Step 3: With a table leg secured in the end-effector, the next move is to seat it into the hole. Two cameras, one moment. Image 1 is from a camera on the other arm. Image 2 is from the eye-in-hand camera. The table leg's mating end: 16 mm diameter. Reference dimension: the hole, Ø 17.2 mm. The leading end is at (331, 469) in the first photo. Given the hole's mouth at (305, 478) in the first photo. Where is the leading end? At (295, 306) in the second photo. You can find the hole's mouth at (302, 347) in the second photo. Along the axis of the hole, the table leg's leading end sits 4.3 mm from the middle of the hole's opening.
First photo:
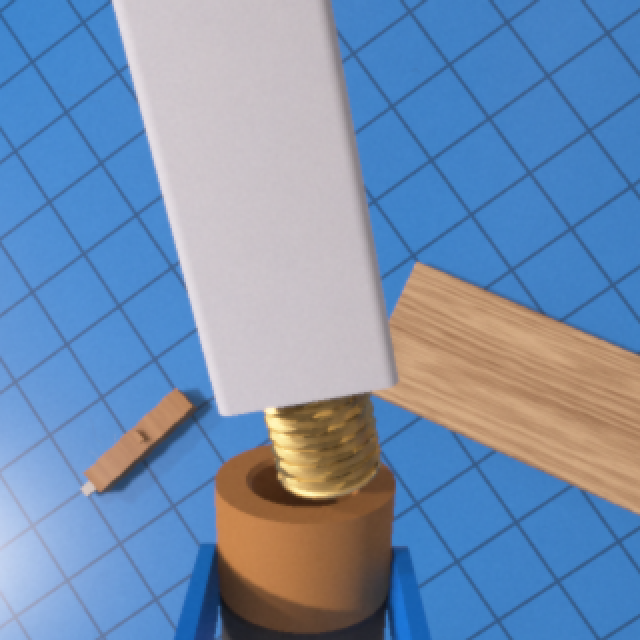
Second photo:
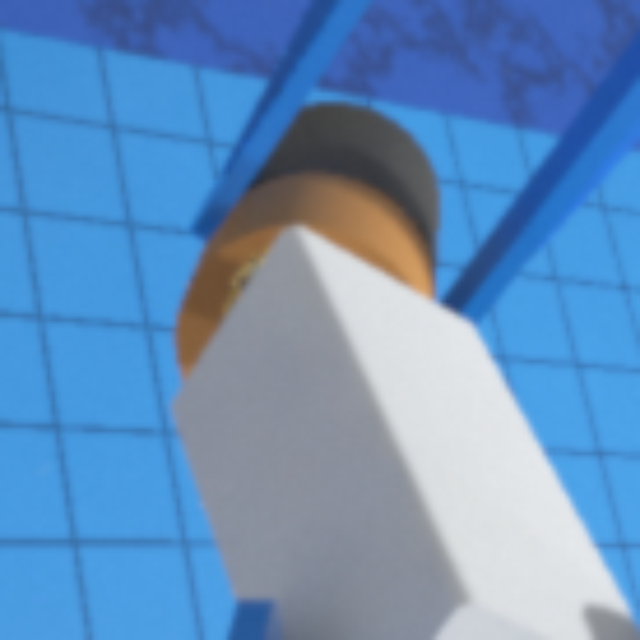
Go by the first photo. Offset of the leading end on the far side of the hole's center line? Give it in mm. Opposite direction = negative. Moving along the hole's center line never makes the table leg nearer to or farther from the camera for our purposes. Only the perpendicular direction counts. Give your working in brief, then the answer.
The first photo: leading end at (331, 469), hole at (305, 478)
The second photo: leading end at (295, 306), hole at (302, 347)
Let g be the gap along the axis, d the offset away from the first photo's camera, and s the offset to the right in the first photo
s ≈ 4.0 mm
In the first photo it looks 1.4 mm out along the axis: 0.89 g + 0.45 d - 0.01 s = 1.4
In the second photo it looks -4.2 mm out along the axis: 0.39 g + 0.86 d - 0.34 s = -4.2
Solving: g = 4.3 mm, d = -5.2 mm
Answer: -5.2
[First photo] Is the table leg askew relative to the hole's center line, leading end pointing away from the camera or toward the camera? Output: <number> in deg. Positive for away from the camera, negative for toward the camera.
8
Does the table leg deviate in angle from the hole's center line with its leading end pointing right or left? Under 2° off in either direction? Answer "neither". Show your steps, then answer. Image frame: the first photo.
Leading end at (331, 469)
50 mm back along its center line: (254, 116)
If it were straight, that would be at (342, 100)
The difference has a component of 86.0 px left
At about 8.45 px/mm, that's 86.0 / 8.45 = 10.2 mm
Its tail end leans asin(10.2 / 50) = 12° that way, so its leading end points right
Answer: Right
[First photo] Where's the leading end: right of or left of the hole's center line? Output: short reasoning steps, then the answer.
Leading end at (331, 469), hole at (305, 478)
Gap along the axis ≈ 4.3 mm
Pushed straight in, it lands at (330, 494)
Its miss has a component of 25.3 px right
Scale that way ≈ 6.4 px/mm
Offset = 25.3 / 6.4 = 4.0 mm
Answer: Right
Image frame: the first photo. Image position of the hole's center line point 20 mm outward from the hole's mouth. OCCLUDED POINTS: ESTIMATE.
(307, 358)
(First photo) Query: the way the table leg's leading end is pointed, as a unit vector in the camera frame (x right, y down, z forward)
[0.20, 0.80, 0.56]
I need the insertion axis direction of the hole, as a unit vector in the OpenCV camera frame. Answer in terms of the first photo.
[-0.01, 0.89, 0.46]
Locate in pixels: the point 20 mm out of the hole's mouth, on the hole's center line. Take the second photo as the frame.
(285, 421)
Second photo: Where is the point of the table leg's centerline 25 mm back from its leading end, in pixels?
(336, 398)
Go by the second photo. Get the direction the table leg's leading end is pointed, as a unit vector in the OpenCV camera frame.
[-0.24, -0.44, 0.87]
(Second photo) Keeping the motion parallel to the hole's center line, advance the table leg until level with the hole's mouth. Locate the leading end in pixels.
(299, 292)
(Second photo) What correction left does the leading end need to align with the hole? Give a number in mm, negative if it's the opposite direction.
-1.8
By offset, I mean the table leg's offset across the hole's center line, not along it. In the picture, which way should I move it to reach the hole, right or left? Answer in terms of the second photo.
right
